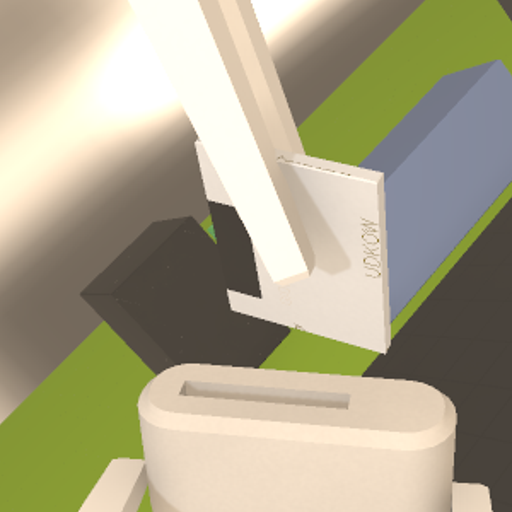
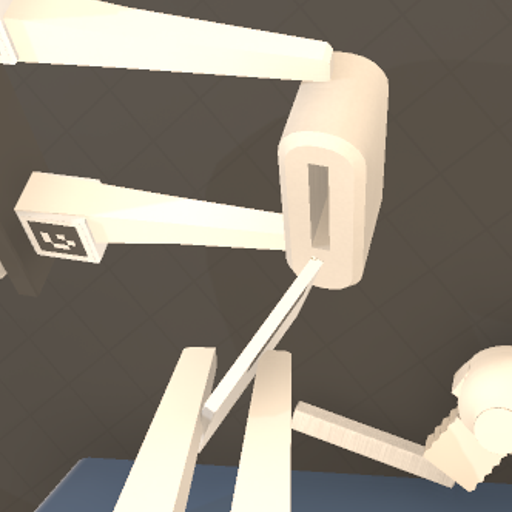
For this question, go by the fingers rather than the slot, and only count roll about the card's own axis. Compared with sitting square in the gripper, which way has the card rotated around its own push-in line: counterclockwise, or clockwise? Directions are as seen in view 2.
It has rotated clockwise, by 16 degrees.
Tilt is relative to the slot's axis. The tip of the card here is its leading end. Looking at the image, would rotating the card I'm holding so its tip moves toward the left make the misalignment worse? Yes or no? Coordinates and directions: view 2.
No
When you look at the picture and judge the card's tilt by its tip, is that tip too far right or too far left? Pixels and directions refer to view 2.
The tip is too far right.
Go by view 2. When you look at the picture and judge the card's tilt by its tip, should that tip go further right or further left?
The tip should go further left.
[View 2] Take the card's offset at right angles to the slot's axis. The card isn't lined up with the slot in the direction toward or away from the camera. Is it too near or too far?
Too far
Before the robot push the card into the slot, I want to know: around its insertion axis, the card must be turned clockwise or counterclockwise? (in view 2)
Counterclockwise
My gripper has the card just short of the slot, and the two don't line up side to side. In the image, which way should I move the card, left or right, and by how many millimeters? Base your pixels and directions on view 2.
Left, 2 mm
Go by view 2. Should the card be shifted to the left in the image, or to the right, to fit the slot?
It should be shifted to the left.
